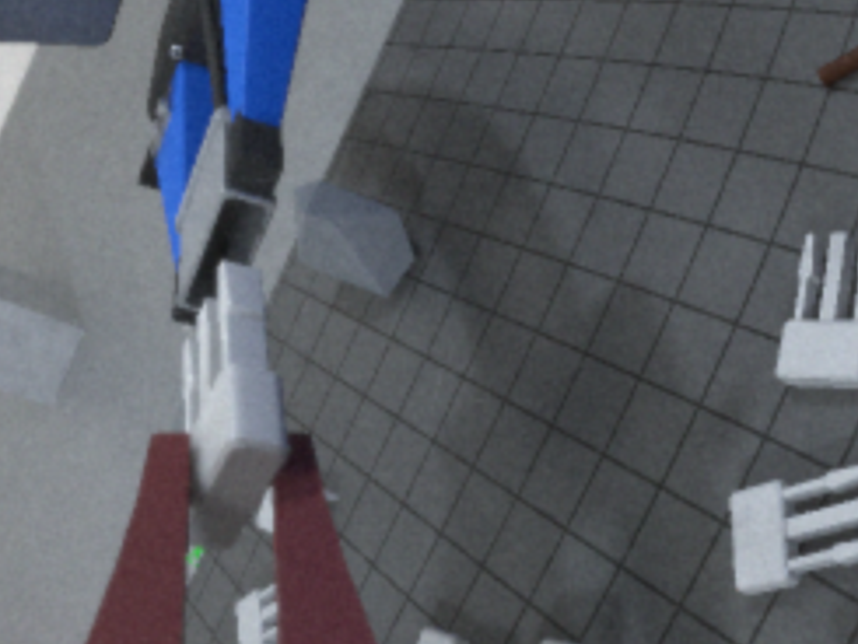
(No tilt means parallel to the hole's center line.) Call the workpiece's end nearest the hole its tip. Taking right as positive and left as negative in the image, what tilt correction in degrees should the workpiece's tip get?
2°
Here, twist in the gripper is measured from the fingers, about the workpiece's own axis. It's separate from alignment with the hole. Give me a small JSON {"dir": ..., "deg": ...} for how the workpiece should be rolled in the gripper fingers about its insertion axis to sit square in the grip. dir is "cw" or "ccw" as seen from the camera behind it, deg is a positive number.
{"dir": "ccw", "deg": 19}
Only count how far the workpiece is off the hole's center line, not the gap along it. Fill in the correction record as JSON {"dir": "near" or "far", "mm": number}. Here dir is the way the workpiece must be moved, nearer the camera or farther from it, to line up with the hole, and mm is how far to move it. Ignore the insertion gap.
{"dir": "near", "mm": 4}
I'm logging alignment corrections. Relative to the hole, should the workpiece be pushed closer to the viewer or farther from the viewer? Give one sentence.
It should be pushed closer to the viewer.
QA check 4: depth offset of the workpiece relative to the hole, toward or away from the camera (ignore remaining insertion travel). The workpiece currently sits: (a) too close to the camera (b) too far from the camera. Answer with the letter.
b
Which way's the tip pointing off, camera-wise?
Toward the camera.
